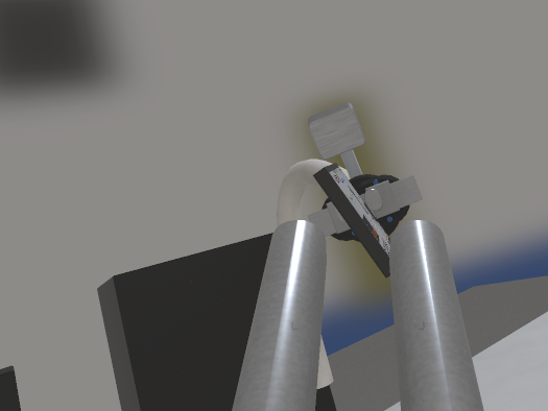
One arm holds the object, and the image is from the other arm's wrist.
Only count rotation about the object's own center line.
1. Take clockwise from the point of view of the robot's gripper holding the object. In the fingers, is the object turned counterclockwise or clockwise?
Clockwise
